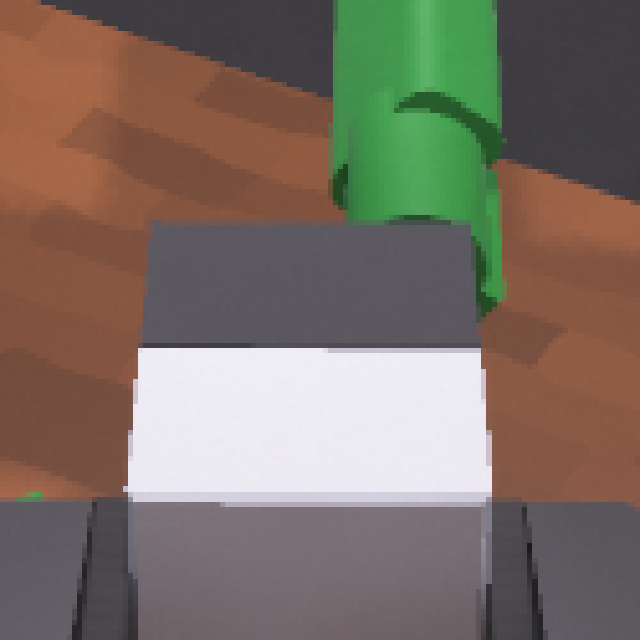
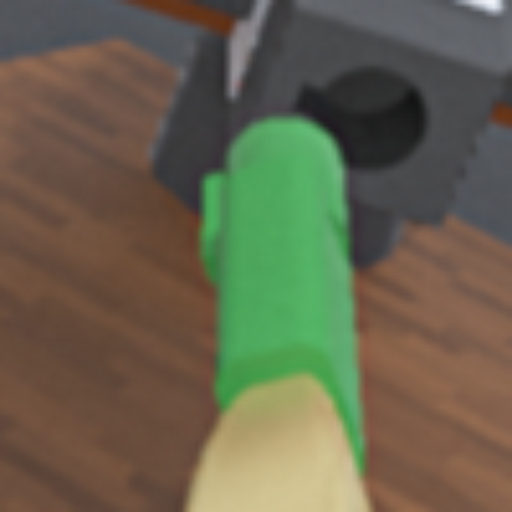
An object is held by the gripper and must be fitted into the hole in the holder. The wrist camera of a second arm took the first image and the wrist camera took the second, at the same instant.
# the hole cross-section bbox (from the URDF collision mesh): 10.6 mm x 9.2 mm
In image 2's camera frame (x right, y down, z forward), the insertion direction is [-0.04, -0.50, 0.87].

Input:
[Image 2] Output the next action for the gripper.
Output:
Swing the object's rear end 3 deg away from the viewer, pivoting on its tip. Twist it 36 deg clockwise, as seen from its rear end. Move the object 7 mm to the right and 1 mm away from the viewer. Then slide it straight in.
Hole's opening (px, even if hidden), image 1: [310, 326]
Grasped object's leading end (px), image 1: [417, 270]
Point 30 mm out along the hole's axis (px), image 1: [312, 57]
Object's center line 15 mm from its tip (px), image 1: [415, 128]
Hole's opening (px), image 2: [369, 119]
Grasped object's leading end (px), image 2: [283, 170]
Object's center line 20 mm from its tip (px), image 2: [286, 290]
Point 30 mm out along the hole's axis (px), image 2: [386, 311]
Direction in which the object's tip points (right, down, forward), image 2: [-0.04, -0.46, 0.89]
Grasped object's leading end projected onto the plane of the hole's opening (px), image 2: [281, 119]
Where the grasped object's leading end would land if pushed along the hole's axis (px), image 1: [422, 357]
